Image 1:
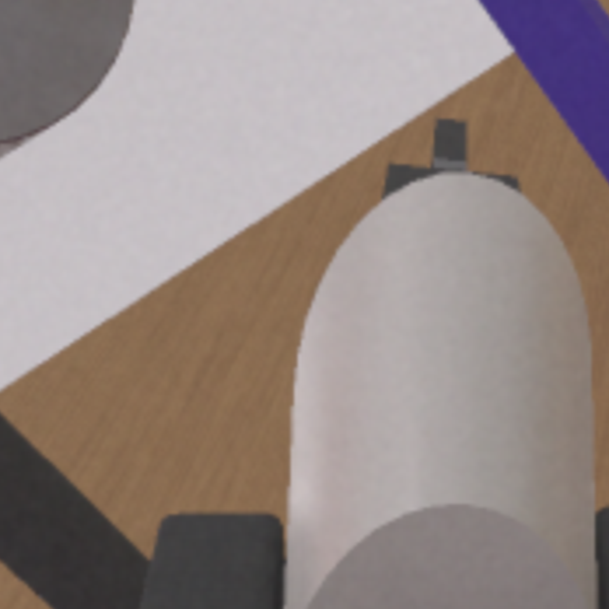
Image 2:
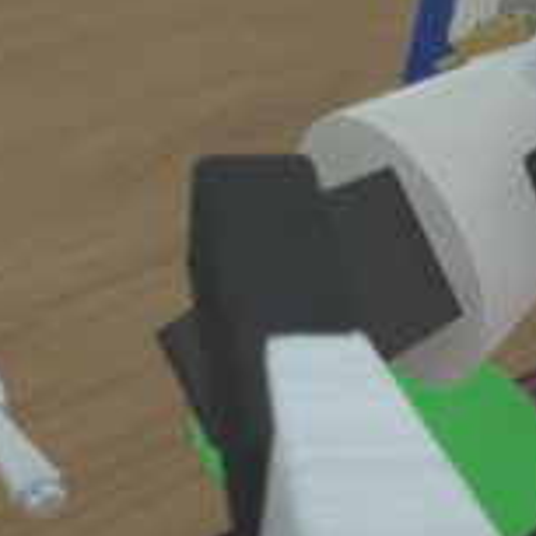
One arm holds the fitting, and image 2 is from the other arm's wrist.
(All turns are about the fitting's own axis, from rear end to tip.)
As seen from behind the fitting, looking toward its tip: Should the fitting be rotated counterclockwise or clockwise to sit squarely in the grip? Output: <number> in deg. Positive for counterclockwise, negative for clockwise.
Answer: 7
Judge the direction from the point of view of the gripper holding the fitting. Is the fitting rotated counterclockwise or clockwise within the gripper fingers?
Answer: Clockwise
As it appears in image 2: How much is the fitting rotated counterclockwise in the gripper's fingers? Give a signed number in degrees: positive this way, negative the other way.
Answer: 7
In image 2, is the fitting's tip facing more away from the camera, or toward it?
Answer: Toward
